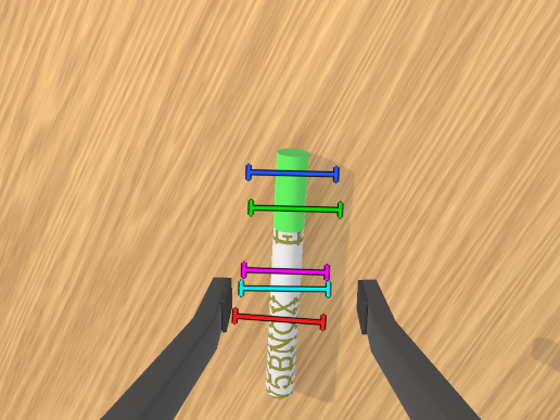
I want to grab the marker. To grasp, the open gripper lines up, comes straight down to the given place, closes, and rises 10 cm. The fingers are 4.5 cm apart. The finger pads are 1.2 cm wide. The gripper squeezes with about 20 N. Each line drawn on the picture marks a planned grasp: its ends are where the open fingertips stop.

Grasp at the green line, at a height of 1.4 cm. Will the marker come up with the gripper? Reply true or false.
false
